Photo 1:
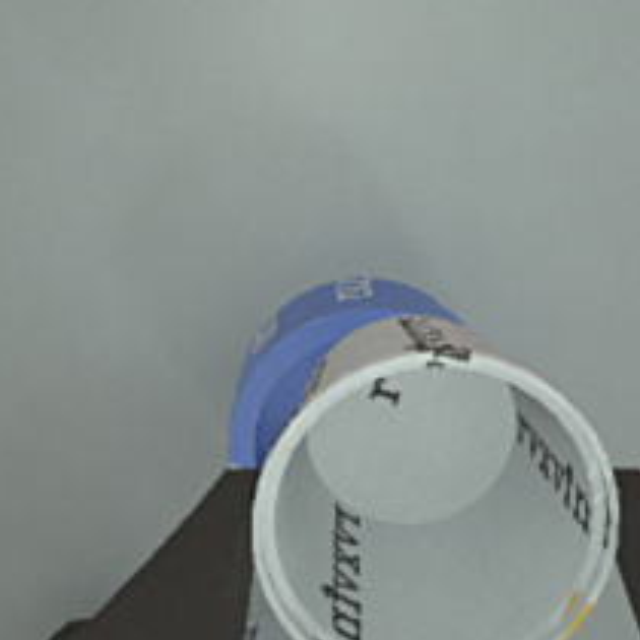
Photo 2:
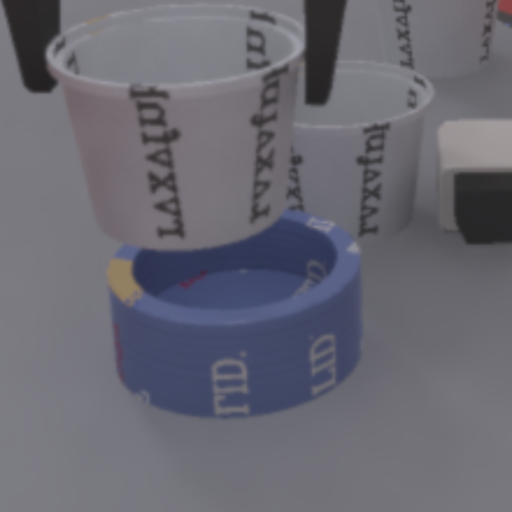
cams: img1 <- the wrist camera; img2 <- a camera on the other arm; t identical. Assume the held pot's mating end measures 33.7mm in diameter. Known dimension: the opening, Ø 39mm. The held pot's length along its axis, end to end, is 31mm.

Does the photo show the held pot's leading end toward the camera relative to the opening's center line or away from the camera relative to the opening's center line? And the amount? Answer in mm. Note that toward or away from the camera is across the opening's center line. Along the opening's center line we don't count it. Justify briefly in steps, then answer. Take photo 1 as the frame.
Photo 1: leading end at (410, 422), opening at (369, 445)
Photo 2: leading end at (191, 206), opening at (235, 259)
Let g be the gap along the axis, d the offset away from photo 1's camera, and s the offset to the right in photo 1
s ≈ 7.1 mm
In photo 1 it looks -2.5 mm out along the axis: 0.43 g + 0.9 d - 0.04 s = -2.5
In photo 2 it looks 9.9 mm out along the axis: 0.89 g + 0.45 d = 9.9
Solving: g = 16.3 mm, d = -10.3 mm
Answer: toward, 10.3 mm
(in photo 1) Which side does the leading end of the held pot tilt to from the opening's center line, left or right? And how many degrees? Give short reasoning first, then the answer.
Leading end at (410, 422)
30 mm back along its center line: (435, 524)
If it were straight, that would be at (435, 526)
The difference has a component of 0.4 px right
At about 8.28 px/mm, that's 0.4 / 8.28 = 0.0 mm
Its back end leans asin(0.0 / 30) = 0° that way
Answer: 0°
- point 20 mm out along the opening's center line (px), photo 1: (377, 505)
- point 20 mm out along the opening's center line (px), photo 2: (229, 162)
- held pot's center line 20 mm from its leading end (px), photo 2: (183, 102)
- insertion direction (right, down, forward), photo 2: [0.01, 0.94, 0.34]
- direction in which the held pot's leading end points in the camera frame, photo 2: [0.01, 0.94, 0.35]
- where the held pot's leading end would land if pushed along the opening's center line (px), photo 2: (197, 287)
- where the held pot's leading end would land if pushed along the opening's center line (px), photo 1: (400, 382)
